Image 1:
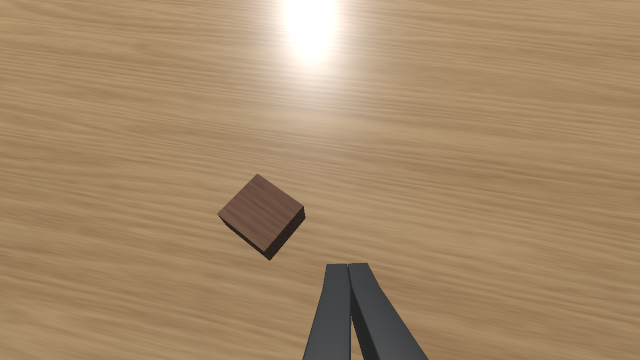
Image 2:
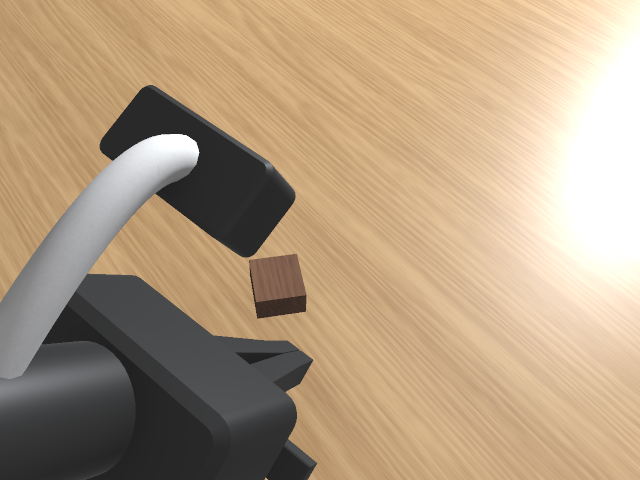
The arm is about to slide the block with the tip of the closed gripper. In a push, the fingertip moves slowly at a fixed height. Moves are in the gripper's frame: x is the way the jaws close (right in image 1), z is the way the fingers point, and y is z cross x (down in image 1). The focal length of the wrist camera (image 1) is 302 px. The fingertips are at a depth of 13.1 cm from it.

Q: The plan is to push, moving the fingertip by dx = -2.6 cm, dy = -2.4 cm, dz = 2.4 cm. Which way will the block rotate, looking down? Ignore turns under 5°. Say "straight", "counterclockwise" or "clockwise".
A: counterclockwise
